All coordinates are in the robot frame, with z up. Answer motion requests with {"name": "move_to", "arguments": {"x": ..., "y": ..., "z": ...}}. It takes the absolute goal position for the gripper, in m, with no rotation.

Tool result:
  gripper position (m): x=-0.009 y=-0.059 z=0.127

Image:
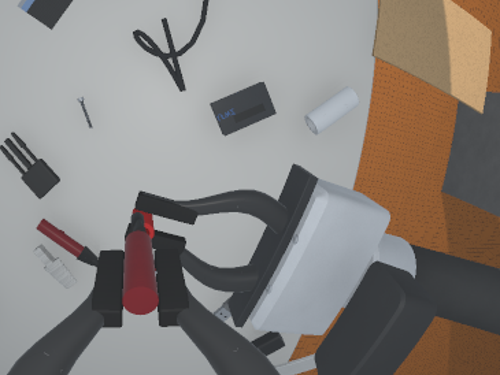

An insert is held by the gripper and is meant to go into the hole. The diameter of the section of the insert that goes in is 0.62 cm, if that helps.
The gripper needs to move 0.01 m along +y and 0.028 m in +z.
{"name": "move_to", "arguments": {"x": -0.009, "y": -0.049, "z": 0.155}}
